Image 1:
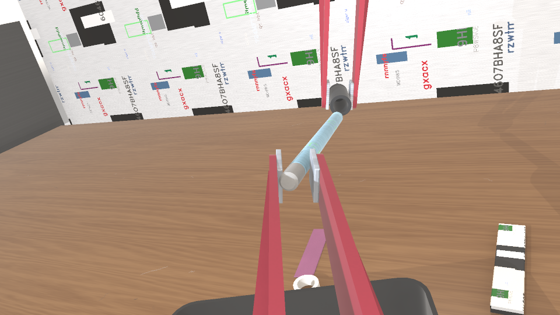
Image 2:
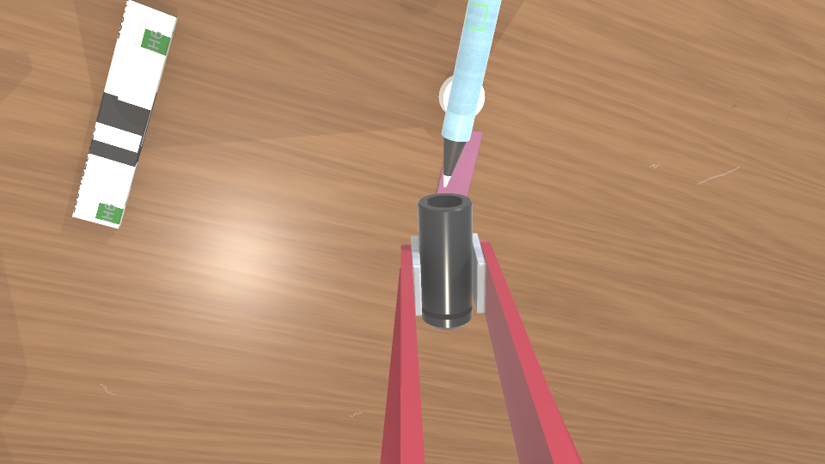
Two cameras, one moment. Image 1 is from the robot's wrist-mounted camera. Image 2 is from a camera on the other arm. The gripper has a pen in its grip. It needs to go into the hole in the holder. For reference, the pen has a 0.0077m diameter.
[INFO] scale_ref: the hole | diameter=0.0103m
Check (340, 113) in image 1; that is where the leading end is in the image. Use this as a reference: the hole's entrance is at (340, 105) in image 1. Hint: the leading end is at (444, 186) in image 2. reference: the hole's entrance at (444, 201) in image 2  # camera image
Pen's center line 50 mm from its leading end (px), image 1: (328, 129)
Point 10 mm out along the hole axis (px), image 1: (341, 109)
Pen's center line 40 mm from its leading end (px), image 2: (476, 40)
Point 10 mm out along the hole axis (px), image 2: (444, 165)
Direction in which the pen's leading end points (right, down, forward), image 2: [-0.17, 0.87, 0.46]
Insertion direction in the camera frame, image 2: [0.04, 0.93, 0.37]
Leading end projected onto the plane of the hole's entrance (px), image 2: (444, 195)
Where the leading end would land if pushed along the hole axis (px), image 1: (339, 112)
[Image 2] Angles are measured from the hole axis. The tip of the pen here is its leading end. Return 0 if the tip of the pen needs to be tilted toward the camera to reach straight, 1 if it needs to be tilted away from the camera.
0
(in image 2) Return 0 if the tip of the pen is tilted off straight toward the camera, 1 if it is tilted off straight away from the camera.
1
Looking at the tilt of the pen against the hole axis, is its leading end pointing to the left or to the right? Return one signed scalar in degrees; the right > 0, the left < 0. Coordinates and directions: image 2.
-12
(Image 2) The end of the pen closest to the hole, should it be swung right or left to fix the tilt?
It should be swung right.
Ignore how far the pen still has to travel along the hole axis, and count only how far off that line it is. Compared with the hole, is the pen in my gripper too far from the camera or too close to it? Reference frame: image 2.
It's too far from the camera.
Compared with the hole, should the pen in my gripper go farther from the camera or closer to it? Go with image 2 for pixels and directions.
It should go closer to the camera.
